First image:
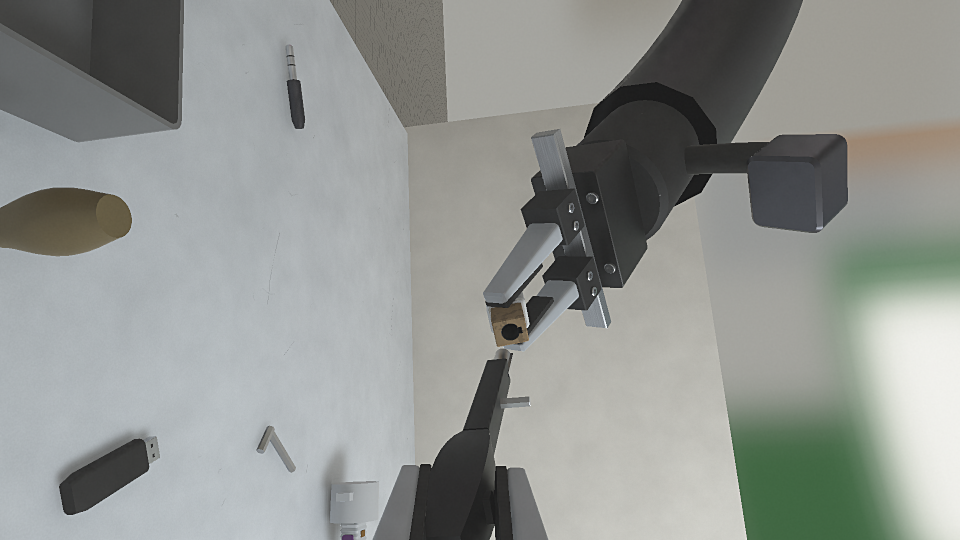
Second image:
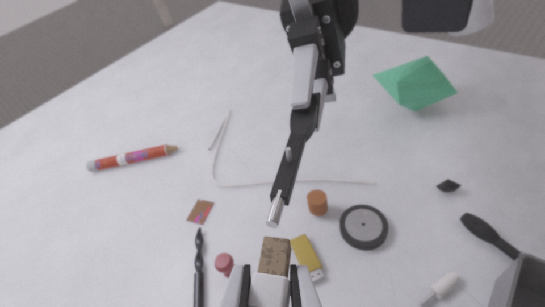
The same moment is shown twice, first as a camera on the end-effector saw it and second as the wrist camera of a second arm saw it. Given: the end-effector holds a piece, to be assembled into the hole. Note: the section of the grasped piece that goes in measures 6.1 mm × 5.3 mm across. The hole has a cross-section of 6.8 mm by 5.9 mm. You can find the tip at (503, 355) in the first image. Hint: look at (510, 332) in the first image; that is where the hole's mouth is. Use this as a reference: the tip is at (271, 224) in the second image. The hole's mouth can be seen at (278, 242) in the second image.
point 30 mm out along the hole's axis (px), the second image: (288, 173)
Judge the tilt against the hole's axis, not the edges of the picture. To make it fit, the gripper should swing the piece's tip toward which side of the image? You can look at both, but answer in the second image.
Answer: Right
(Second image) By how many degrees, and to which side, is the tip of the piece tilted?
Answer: 6.6° to the left
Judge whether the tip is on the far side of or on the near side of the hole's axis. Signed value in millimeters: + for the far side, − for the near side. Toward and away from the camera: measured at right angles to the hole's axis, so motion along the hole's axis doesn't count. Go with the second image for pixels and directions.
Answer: 4.4
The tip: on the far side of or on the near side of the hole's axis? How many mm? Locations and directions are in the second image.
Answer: far side, 4.4 mm
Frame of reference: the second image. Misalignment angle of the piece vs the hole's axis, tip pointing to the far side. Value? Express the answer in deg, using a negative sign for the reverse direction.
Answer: -7.8
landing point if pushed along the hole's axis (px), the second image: (268, 244)
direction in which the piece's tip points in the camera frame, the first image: [0.16, -0.25, 0.95]
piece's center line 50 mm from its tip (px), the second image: (297, 139)
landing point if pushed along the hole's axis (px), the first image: (501, 344)
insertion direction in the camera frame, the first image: [0.00, -0.31, 0.95]
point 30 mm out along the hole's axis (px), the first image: (517, 375)
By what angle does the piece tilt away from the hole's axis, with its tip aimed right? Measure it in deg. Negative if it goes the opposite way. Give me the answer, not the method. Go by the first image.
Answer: 9.0
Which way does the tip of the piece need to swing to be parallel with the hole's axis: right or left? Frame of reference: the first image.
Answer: left
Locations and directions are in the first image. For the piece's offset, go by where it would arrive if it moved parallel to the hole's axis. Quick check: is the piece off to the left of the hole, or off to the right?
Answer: It's off to the left.
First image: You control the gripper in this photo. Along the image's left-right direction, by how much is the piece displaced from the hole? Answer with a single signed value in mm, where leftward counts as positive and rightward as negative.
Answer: +3.5 mm
